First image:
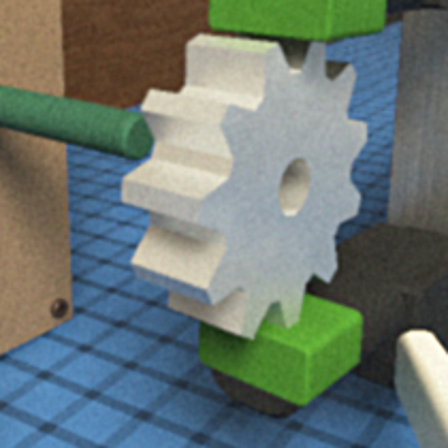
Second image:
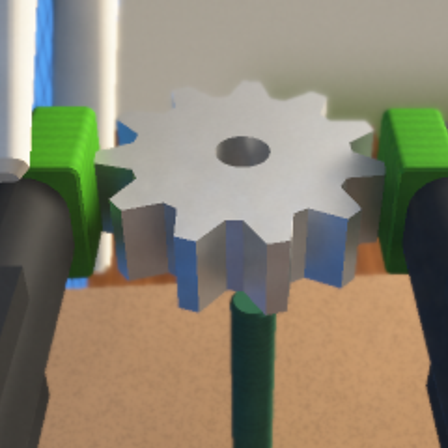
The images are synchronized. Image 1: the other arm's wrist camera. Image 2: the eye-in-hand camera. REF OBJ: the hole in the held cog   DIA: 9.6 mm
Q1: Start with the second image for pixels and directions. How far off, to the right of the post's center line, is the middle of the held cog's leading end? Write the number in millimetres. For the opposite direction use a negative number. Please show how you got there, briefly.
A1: Leading end at [242, 218], post at [253, 299]
Gap along the axis ≈ 19.8 mm
Pushed straight on, it lands at [242, 296]
Its miss has a component of 10.5 px to the left
Scale that way ≈ 5.04 px/mm
Offset = 10.5 / 5.04 = 2.1 mm
Answer: -2.1
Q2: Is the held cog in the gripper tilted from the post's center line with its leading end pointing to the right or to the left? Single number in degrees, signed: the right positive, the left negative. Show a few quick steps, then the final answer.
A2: Leading end at [242, 218]
10 mm back along its center line: [242, 175]
If it were straight, that would be at [242, 175]
The difference has a component of 0.0 px to the left
At about 5.64 px/mm, that's 0.0 / 5.64 = 0.0 mm
Its back end leans asin(0.0 / 10) = 0° that way
Answer: 0
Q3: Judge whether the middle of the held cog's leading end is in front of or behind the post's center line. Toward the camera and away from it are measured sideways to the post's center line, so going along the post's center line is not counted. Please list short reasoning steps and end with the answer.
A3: The second image: leading end at [242, 218], post at [253, 299]
The first image: leading end at [221, 169], post at [141, 137]
Let g be the gap along the axis, d the offset away from the second image's camera, and s the offset to the right in the second image
s ≈ -2.1 mm
In the second image it looks 14.8 mm out along the axis: 0.72 g + 0.7 d + 0.01 s = 14.8
In the first image it looks 14.8 mm out along the axis: 0.75 g - 0.63 d - 0.2 s = 14.8
Solving: g = 19.8 mm, d = 0.8 mm
Answer: behind
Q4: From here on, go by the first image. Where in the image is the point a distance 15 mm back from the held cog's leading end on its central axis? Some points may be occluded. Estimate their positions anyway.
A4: [294, 186]
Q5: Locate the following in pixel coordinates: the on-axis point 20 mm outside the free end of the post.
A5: [225, 157]
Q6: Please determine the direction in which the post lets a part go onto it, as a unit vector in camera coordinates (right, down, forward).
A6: [-0.78, -0.14, 0.61]
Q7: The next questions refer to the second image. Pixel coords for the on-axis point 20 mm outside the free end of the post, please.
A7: [254, 221]
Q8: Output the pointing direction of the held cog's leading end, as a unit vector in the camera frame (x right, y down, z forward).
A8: [-0.05, 0.80, 0.59]
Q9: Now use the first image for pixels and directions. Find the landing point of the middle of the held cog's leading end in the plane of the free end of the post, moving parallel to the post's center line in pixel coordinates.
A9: [138, 149]
